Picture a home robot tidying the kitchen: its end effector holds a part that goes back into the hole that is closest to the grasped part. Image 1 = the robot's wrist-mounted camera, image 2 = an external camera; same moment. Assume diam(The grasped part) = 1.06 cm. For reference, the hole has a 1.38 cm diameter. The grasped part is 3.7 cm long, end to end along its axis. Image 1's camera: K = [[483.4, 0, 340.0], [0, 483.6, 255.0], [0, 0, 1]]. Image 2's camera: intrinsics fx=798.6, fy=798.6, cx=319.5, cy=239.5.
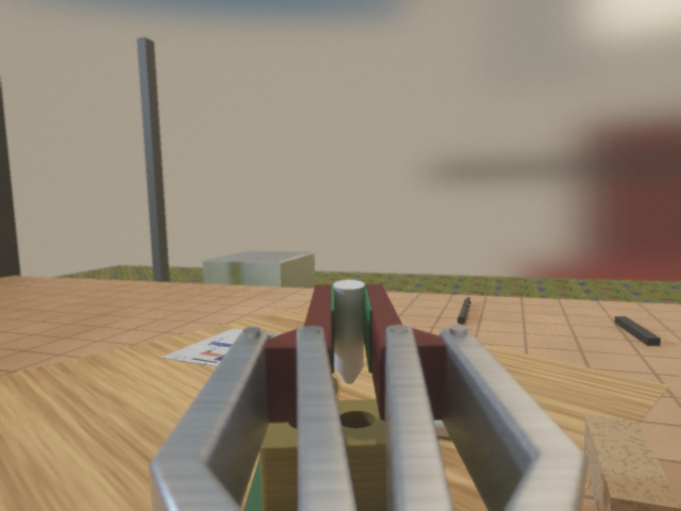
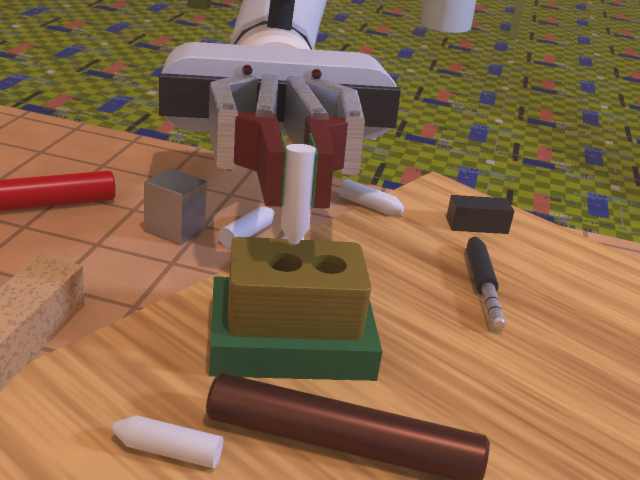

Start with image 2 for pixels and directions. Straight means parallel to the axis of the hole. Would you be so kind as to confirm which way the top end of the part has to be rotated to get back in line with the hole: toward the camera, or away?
Toward

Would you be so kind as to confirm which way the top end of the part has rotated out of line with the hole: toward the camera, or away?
Away

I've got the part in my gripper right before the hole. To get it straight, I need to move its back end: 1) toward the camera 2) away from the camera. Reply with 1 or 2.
1

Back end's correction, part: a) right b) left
a

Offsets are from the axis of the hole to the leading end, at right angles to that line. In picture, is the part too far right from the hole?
Yes

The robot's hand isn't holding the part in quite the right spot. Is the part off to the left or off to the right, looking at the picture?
It's off to the right.

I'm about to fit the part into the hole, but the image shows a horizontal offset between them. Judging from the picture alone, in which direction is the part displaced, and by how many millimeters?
Right, 2.7 mm.

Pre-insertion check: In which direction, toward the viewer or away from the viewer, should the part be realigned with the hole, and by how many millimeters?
Away from the viewer, 4.7 mm

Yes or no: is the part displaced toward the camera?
Yes

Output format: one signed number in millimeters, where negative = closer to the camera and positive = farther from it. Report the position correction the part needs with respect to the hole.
4.7
